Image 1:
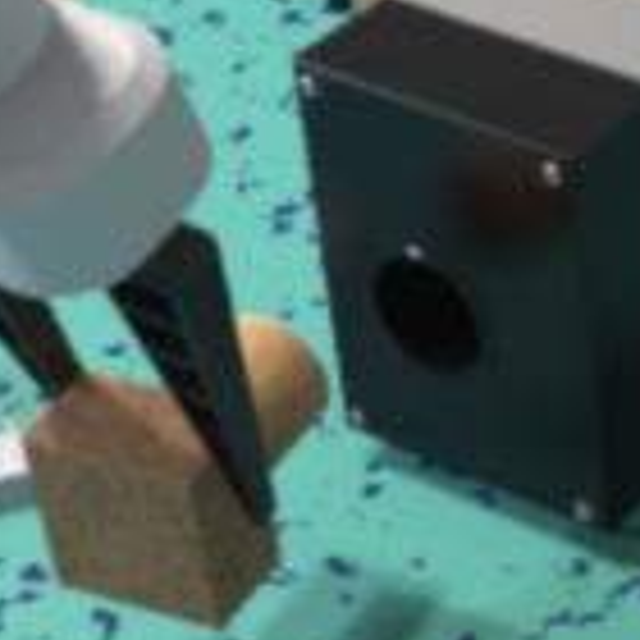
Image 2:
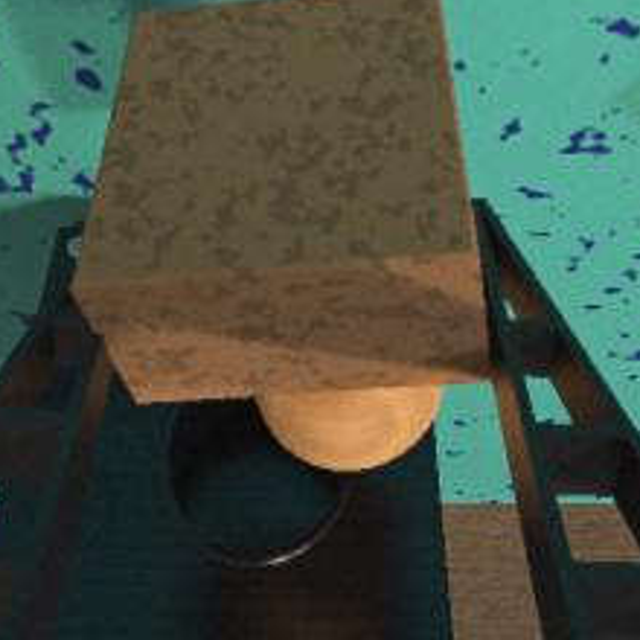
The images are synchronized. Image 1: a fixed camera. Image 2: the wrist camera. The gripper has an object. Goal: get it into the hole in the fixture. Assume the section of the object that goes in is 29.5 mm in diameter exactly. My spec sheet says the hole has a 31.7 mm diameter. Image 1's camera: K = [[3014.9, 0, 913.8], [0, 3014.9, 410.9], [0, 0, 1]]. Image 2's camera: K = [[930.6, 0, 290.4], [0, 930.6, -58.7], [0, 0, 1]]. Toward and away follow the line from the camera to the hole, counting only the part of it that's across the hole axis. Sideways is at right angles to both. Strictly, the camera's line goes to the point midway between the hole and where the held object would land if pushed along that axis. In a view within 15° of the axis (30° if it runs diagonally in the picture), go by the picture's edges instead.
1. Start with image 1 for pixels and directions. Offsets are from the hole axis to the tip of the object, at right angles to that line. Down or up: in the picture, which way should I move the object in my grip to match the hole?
down

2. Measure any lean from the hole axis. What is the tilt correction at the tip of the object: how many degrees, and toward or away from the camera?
6.2° toward the camera

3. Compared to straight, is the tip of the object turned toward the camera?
No

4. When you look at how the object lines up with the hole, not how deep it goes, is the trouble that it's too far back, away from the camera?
Yes

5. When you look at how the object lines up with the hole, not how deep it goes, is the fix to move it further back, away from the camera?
No

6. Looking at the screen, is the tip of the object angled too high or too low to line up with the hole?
Too high
